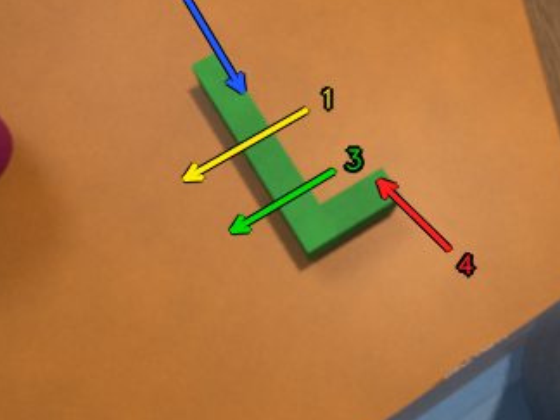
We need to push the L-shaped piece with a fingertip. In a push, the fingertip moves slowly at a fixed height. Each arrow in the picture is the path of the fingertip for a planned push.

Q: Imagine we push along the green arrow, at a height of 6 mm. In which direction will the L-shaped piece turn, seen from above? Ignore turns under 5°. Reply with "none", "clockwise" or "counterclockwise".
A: clockwise
